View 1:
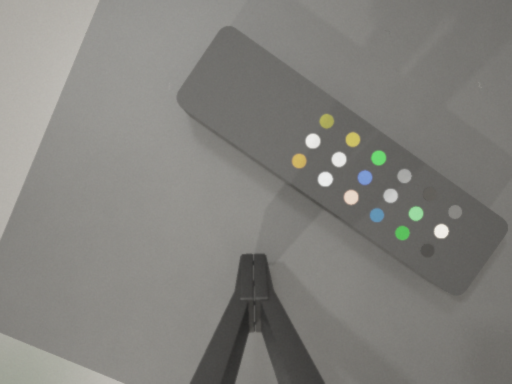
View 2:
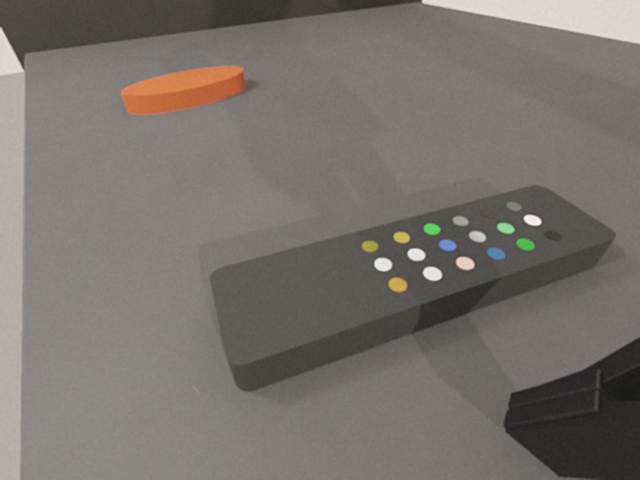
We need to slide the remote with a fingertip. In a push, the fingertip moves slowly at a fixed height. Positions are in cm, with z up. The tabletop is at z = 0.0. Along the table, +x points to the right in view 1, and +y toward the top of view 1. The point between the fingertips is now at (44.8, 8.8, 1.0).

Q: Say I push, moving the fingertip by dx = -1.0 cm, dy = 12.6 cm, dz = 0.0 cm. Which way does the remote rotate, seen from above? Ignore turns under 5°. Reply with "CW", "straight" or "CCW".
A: CW

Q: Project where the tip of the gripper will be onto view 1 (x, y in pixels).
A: (234, 31)

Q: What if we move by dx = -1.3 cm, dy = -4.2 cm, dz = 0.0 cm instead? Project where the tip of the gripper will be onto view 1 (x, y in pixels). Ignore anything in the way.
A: (229, 345)
